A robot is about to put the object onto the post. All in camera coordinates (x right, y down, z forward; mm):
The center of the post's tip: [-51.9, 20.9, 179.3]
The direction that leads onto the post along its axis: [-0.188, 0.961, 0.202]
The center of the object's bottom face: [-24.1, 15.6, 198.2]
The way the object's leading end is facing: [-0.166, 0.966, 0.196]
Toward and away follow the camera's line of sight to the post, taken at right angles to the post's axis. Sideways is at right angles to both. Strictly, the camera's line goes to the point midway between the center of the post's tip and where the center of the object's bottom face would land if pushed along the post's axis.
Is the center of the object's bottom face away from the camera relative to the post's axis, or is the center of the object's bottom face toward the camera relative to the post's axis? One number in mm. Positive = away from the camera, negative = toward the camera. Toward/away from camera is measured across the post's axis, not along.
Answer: 15.4
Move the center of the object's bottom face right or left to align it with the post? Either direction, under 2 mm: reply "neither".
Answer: Left
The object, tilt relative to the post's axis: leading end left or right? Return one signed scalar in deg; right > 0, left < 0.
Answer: 1
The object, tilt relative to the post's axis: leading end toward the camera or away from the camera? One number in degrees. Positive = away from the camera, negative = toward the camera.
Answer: -1
